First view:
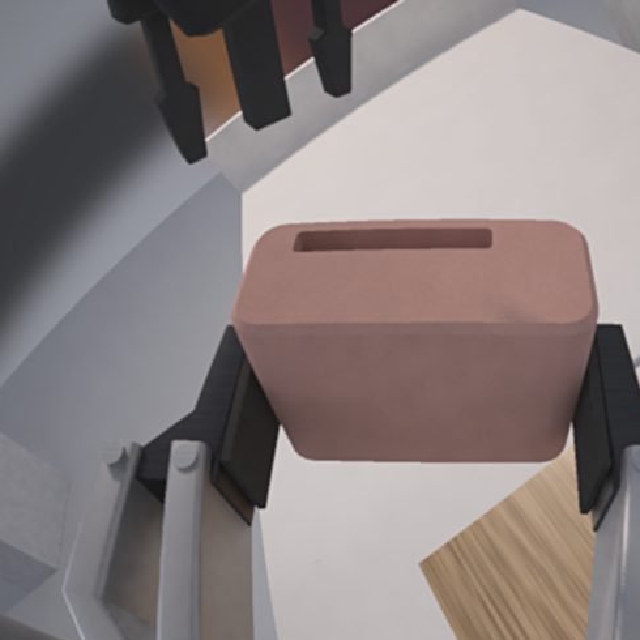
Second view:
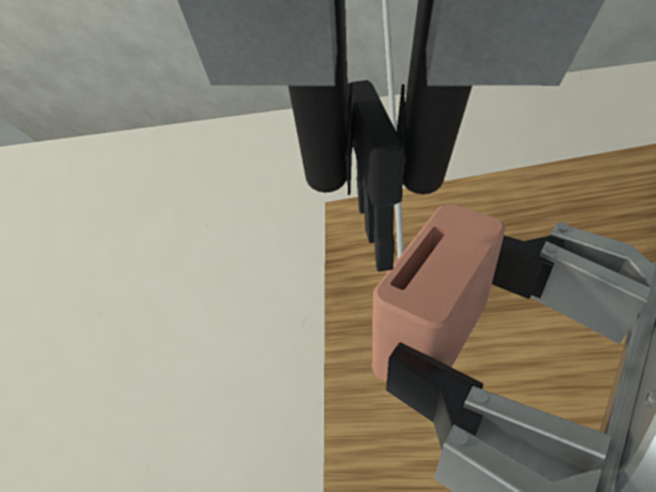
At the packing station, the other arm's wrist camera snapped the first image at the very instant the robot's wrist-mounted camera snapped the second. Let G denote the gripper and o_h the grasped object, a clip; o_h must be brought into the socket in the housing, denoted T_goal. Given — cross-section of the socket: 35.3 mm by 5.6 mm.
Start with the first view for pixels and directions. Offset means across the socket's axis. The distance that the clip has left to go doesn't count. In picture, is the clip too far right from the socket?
No
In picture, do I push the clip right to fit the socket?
Yes
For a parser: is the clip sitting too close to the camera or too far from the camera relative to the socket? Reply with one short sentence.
It is too far from the camera.
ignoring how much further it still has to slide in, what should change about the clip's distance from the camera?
make it closer
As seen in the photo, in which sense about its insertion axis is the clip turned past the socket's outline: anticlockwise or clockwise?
anticlockwise
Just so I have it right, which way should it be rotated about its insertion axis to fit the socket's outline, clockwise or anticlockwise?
Clockwise
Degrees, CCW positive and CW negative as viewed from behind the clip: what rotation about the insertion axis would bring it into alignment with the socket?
-42°
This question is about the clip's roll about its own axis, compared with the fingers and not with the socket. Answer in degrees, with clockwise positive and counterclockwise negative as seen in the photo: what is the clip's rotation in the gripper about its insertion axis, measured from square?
-12°
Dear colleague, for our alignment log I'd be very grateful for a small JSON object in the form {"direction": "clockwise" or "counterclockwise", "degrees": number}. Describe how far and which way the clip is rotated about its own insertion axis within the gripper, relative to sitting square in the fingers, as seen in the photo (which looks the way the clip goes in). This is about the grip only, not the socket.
{"direction": "counterclockwise", "degrees": 12}
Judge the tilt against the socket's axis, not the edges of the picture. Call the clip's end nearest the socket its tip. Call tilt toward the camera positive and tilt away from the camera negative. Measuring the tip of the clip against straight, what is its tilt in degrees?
+2°
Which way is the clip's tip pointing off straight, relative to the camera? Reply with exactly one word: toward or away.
toward
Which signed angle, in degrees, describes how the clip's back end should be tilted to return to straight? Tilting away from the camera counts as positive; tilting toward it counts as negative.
-2°
